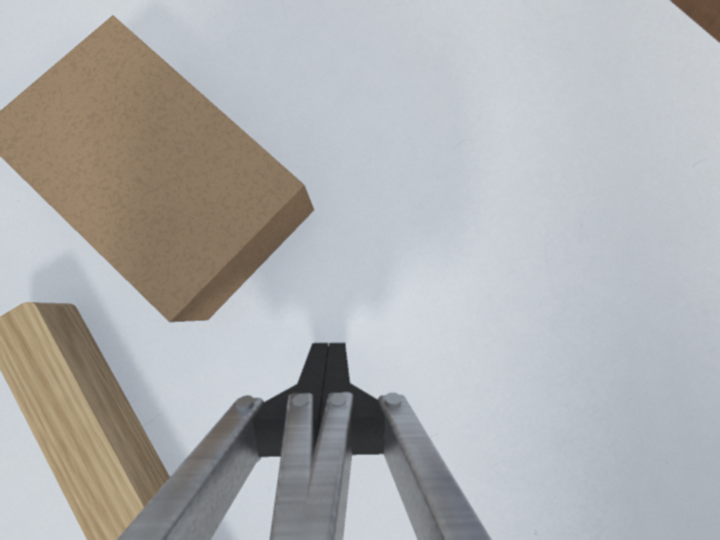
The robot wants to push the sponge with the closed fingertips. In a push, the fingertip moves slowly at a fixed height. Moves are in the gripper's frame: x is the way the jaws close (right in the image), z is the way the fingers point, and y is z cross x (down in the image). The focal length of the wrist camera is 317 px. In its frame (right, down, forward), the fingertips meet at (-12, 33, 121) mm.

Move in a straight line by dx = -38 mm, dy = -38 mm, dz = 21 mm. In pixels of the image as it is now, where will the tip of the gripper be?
(233, 246)

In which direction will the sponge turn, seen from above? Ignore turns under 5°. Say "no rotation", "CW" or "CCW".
no rotation

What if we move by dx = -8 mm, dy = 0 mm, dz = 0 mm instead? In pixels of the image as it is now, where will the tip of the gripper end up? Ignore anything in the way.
(309, 358)

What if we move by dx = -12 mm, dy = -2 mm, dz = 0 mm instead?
(297, 354)

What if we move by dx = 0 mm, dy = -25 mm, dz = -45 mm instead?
(310, 388)
